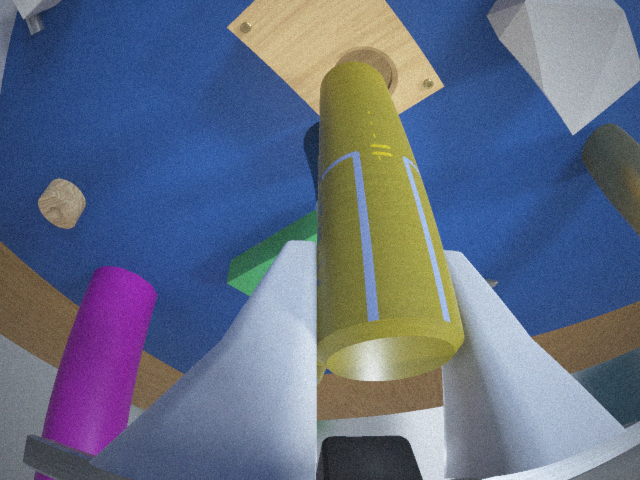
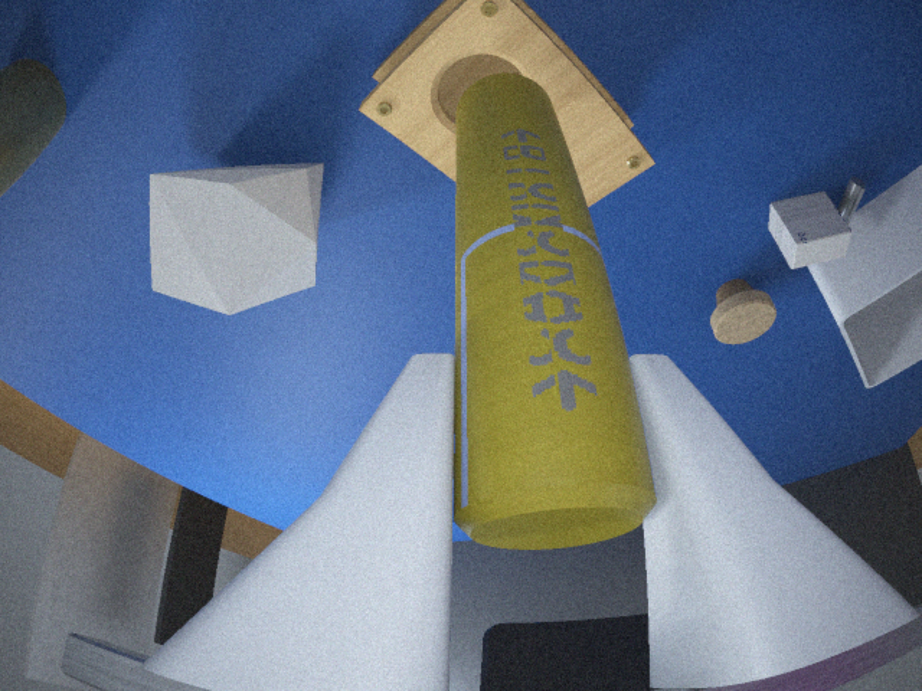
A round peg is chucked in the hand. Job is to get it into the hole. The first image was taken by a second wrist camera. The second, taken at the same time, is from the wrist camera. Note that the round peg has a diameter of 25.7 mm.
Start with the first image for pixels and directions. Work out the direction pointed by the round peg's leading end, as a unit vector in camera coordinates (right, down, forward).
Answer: [0.02, -0.76, 0.66]

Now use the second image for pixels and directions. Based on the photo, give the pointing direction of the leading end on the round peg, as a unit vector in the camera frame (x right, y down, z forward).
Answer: [0.01, -0.81, 0.59]

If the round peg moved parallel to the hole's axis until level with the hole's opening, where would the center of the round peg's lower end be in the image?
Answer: [501, 95]

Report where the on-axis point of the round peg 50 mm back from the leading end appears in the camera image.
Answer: [524, 234]

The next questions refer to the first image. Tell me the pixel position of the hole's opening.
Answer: [363, 79]

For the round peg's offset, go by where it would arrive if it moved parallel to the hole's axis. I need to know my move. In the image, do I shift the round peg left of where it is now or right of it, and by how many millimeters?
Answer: Right of it, 5.1 mm

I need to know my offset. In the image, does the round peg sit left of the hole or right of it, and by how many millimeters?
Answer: Left of it, 5.1 mm

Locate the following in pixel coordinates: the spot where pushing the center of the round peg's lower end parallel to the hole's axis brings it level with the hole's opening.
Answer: [350, 79]

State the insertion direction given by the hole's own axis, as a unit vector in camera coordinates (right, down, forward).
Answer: [0.01, -0.76, 0.65]

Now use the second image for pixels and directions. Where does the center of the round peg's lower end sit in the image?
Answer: [504, 113]

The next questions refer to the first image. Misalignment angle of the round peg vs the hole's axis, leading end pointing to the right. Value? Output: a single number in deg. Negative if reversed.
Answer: 0.6

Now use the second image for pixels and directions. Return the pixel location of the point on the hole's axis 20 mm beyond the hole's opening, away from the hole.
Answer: [485, 129]

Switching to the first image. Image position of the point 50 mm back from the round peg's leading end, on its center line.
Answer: [366, 164]

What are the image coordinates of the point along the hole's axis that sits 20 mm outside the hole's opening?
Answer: [369, 98]

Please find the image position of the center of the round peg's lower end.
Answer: [352, 90]

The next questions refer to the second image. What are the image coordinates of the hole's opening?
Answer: [483, 97]
